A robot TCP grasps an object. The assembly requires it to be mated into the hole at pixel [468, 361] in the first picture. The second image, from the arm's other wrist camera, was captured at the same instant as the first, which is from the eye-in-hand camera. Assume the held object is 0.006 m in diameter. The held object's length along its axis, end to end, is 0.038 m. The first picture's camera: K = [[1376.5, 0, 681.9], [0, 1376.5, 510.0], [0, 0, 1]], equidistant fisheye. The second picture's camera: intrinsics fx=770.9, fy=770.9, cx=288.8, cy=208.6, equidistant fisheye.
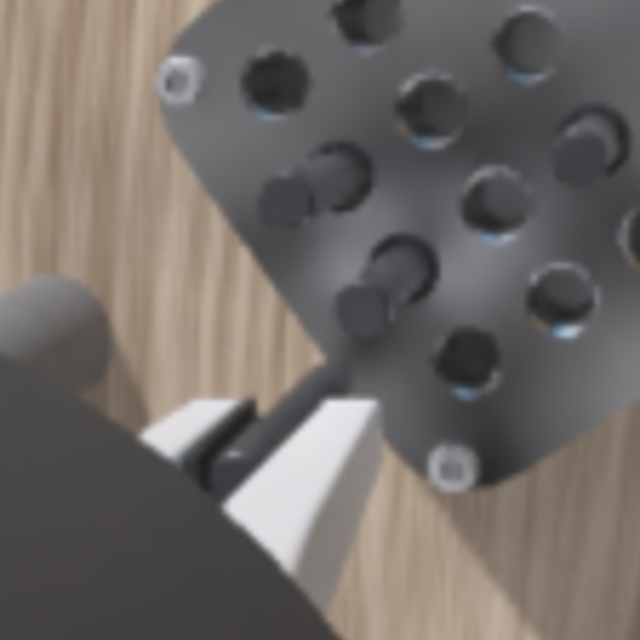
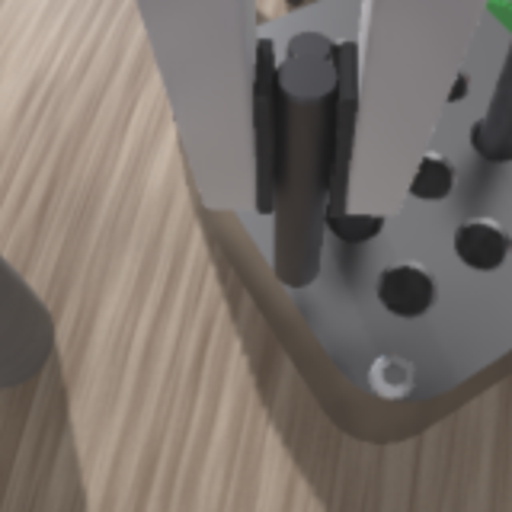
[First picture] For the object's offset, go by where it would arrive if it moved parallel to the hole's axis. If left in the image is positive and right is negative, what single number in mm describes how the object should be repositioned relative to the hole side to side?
-15.8 mm
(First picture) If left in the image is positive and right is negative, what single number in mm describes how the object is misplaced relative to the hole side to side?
+15.8 mm
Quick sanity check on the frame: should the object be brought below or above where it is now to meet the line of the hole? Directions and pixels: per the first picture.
Above
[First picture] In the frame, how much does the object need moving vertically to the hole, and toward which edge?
1.0 mm, toward the top edge
